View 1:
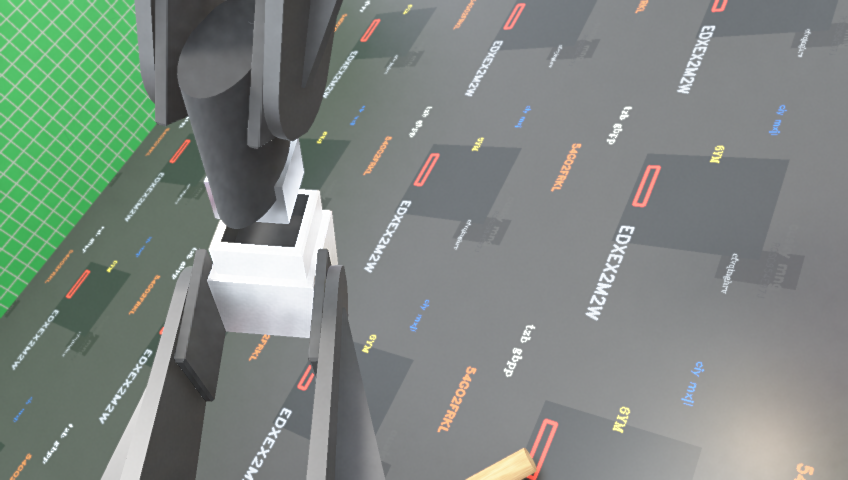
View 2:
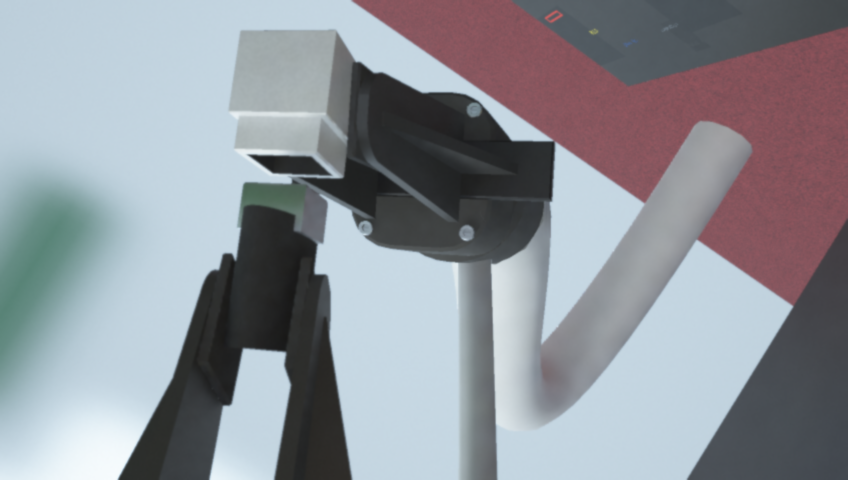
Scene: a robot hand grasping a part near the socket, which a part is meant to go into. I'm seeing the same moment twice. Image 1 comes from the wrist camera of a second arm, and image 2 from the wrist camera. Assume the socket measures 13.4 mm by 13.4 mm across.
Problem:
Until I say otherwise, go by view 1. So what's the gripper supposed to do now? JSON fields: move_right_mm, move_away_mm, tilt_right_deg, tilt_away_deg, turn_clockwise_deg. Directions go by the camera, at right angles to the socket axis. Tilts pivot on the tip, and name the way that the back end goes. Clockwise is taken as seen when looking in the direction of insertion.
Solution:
{"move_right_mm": 0.0, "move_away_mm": 0.0, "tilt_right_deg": 0, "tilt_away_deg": 0, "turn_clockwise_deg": 0}
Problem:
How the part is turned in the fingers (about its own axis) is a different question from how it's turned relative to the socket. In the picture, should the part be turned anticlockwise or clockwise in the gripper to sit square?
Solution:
clockwise
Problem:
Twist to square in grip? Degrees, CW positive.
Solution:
+11°
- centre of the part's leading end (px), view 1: [261, 196]
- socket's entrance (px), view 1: [266, 217]
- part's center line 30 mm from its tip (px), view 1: [228, 48]
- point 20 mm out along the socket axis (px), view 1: [247, 131]
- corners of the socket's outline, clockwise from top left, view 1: [239, 189], [309, 194], [294, 247], [220, 242]
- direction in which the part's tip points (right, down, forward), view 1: [-0.02, 0.66, 0.75]
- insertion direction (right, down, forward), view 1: [-0.02, 0.66, 0.75]
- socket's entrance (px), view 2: [291, 165]
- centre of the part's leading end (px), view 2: [287, 191]
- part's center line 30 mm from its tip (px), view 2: [267, 344]
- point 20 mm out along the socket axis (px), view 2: [278, 264]
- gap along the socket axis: 5.3 mm
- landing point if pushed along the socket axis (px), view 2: [290, 165]
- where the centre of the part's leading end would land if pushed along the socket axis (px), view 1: [266, 217]
